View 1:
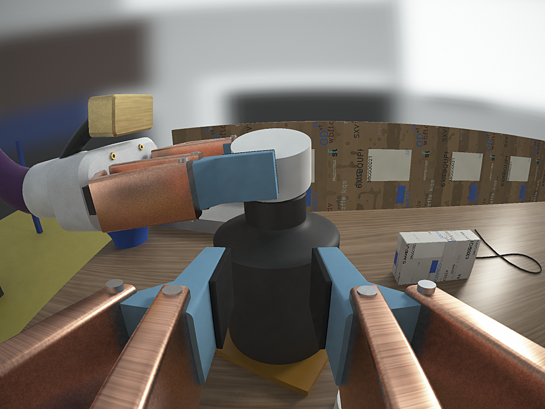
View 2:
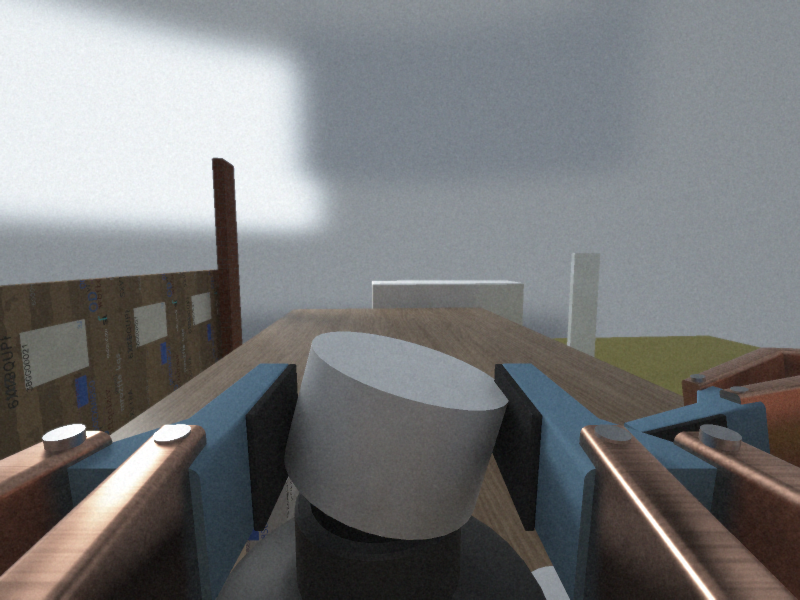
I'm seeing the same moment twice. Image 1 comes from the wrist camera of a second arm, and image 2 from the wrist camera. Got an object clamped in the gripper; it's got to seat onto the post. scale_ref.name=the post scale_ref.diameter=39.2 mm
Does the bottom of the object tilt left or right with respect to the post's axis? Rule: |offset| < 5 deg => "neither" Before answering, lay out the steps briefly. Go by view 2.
Bottom at (381, 466)
20 mm back along its center line: (403, 387)
If it were straight, that would be at (380, 384)
The difference has a component of 22.8 px right
At about 4.32 px/mm, that's 22.8 / 4.32 = 5.3 mm
Its tail end leans asin(5.3 / 20) = 15° that way, so its bottom points left
=> Left
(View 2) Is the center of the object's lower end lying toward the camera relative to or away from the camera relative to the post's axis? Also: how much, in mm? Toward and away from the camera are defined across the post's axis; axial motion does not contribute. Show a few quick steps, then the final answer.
View 2: bottom at (381, 466), post at (379, 493)
View 1: bottom at (273, 181), post at (274, 191)
Let g be the gap along the axis, d the offset away from view 2's camera, and s the offset to the right in view 2
s ≈ 0.6 mm
In view 2 it looks 5.7 mm out along the axis: 0.83 g + 0.55 d = 5.7
In view 1 it looks -0.3 mm across the axis (right is positive): 1.0 d - 0.06 s = -0.3
Solving: g = 7.0 mm, d = -0.3 mm
=> Toward, 0.3 mm
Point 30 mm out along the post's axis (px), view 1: (272, 143)
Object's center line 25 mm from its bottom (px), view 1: (270, 143)
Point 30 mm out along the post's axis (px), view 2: (378, 371)
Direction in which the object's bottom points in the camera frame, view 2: [-0.26, 0.96, 0.11]
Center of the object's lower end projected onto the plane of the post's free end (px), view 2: (381, 493)
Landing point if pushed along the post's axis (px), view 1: (274, 192)
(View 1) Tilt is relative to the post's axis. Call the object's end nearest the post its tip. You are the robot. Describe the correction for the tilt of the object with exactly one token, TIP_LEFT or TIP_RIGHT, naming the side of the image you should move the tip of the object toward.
TIP_LEFT
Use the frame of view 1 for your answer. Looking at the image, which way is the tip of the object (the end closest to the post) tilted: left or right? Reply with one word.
right
